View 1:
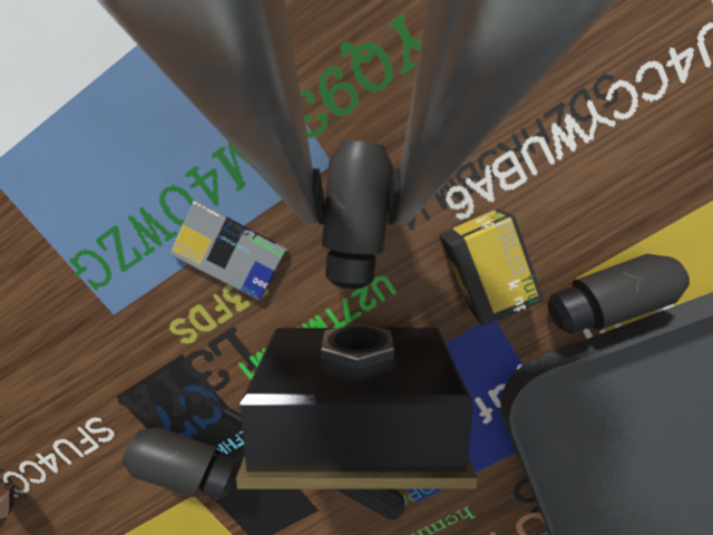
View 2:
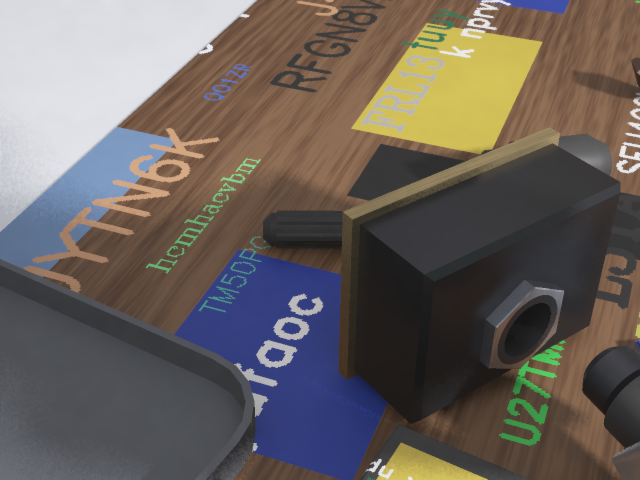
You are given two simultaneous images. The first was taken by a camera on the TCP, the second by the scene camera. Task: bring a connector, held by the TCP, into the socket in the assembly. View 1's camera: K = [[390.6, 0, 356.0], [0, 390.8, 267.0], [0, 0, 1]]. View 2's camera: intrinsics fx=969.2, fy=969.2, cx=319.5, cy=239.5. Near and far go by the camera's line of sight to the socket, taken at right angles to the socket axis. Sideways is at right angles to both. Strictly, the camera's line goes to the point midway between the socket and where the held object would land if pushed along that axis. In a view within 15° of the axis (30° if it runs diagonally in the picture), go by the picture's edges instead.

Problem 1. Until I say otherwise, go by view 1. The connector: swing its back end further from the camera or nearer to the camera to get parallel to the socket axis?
nearer
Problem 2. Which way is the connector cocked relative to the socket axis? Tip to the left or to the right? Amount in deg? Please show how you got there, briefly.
Tip at (348, 284)
50 mm back along its center line: (362, 147)
If it were straight, that would be at (347, 146)
The difference has a component of 15.0 px to the right
At about 2.87 px/mm, that's 15.0 / 2.87 = 5.2 mm
Its back end leans asin(5.2 / 50) = 6° that way, so its tip points to the left
So: 6 degrees left
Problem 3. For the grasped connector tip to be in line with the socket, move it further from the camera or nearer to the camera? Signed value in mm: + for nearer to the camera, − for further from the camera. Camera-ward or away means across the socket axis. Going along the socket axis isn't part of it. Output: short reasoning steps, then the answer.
View 1: tip at (348, 284), socket at (357, 338)
View 2: tip at (601, 364), socket at (527, 330)
Let g be the gap along the axis, d the offset away from view 1's camera, and s the offset to the right in view 1
s ≈ -3.4 mm
In view 1 it looks 20.4 mm out along the axis: 0.89 g + 0.45 d + 0.01 s = 20.4
In view 2 it looks -4.8 mm across the axis (down is positive): 0.67 d + 0.74 s = -4.8
Solving: g = 24.7 mm, d = -3.4 mm
So: -3.4
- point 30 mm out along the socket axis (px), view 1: (357, 267)
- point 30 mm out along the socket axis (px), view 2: (606, 390)
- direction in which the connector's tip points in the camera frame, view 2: [-0.49, -0.58, 0.65]
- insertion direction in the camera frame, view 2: [-0.58, -0.49, 0.65]
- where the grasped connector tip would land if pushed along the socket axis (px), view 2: (537, 317)
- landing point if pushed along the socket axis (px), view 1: (349, 342)
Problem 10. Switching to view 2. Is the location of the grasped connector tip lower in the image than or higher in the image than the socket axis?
higher
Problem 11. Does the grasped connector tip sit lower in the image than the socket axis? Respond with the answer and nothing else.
no
